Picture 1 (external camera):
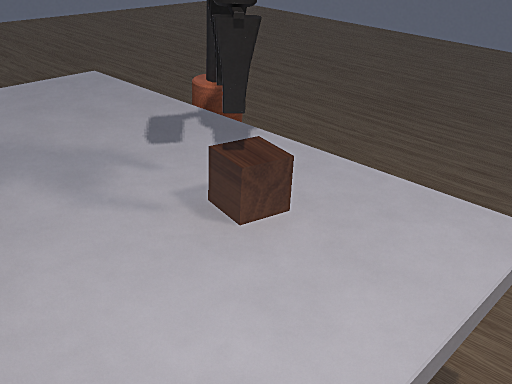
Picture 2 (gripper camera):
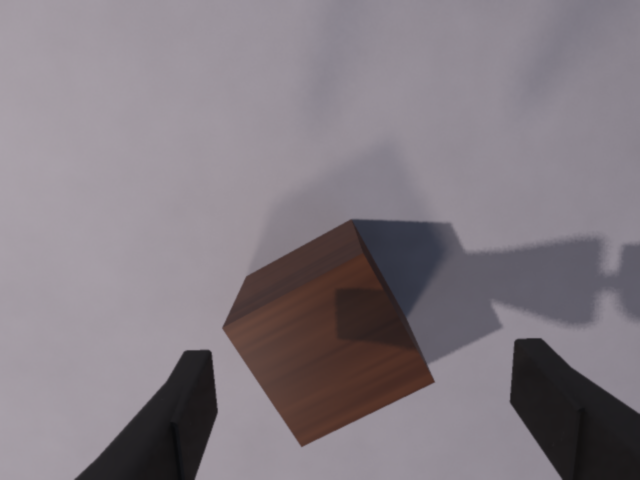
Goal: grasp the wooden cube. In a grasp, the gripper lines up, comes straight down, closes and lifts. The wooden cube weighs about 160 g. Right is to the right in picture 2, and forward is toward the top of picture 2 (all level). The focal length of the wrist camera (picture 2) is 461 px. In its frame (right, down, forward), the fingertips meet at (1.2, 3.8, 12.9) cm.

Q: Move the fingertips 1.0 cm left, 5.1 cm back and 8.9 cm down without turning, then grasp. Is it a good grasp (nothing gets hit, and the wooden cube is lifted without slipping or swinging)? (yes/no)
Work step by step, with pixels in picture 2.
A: Open fingertips: (239, 375) and (406, 370)
Their height above the table: 2.9 cm
Way in: clear.
The fingers overlap it by 3.5 cm from their tips.
They meet a corner or a slope.
That's too steep for friction to hold.
Answer: no

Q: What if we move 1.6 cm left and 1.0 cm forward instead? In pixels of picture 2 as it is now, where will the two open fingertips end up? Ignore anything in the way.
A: (154, 351) and (455, 340)

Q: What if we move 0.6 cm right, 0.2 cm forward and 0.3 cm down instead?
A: (237, 369) and (528, 359)

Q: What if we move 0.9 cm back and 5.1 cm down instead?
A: (244, 331) and (456, 324)

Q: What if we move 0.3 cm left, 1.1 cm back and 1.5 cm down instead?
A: (217, 388) and (478, 379)
